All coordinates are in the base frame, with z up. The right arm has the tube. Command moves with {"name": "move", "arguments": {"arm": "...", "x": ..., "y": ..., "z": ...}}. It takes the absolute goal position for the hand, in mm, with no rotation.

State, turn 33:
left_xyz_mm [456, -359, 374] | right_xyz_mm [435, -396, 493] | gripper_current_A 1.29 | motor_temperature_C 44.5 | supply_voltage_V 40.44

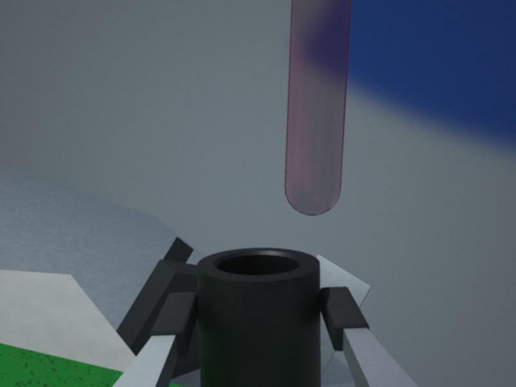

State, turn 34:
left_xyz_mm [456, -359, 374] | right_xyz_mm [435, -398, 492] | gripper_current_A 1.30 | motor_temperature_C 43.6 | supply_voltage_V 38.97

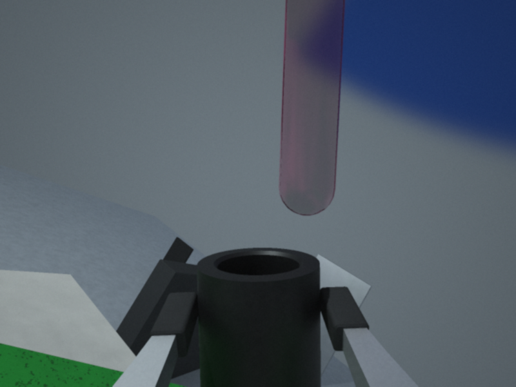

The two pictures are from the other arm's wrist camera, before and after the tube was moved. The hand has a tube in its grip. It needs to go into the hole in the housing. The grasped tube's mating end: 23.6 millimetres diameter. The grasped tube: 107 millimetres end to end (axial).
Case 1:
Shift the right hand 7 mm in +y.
{"name": "move", "arguments": {"arm": "right", "x": 435, "y": -391, "z": 492}}

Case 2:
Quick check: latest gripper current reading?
1.30 A
